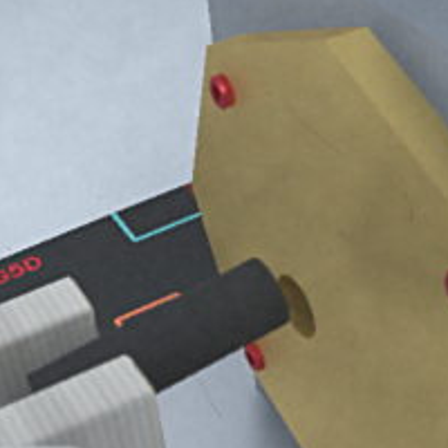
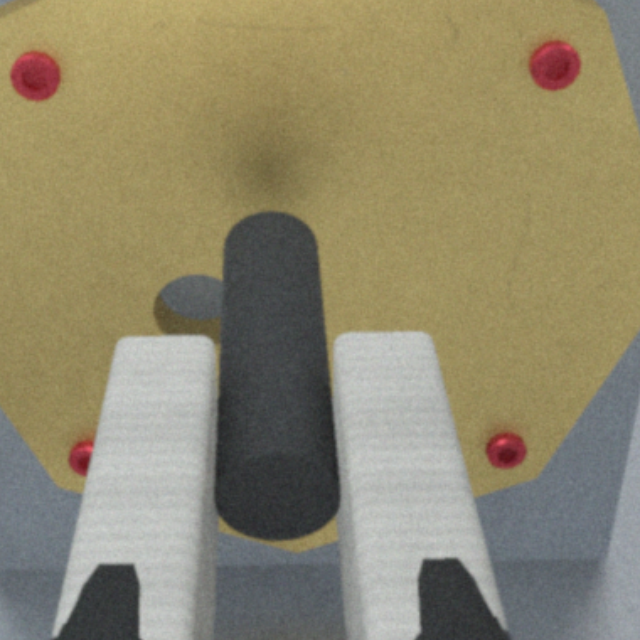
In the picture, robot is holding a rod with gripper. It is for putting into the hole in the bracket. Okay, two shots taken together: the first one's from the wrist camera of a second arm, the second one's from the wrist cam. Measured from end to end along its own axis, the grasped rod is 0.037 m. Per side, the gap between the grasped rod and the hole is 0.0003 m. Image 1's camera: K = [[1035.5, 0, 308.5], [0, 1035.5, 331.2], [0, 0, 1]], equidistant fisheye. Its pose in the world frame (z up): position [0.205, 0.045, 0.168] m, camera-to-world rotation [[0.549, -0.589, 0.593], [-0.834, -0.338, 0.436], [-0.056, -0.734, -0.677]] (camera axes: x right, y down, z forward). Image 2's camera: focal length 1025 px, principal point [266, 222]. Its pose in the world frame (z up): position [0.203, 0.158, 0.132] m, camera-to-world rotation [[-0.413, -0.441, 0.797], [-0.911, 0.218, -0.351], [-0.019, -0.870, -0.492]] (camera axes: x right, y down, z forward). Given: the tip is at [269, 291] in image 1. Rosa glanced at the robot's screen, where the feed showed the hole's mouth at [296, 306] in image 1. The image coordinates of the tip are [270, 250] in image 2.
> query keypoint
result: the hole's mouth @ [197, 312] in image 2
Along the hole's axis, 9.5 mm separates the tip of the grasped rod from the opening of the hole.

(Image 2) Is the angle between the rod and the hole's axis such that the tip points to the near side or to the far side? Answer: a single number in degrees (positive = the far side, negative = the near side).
-4

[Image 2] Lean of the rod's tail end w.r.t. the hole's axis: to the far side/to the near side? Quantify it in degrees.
far side, 4 degrees

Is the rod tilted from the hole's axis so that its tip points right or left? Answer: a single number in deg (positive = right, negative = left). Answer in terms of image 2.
-1

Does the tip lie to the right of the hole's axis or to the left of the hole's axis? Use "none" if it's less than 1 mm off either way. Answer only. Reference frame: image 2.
right

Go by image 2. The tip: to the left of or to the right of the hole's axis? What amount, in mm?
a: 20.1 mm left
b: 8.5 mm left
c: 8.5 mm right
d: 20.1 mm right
c

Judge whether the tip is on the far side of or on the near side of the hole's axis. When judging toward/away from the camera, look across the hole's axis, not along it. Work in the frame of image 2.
near side

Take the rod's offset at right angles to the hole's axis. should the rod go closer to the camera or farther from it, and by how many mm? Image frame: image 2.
farther from the camera, 15.5 mm
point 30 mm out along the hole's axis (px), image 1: [132, 382]
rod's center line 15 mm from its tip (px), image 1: [179, 338]
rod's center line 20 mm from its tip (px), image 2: [274, 368]
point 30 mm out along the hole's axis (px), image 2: [183, 475]
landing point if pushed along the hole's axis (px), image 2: [269, 210]
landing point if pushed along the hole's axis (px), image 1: [324, 266]
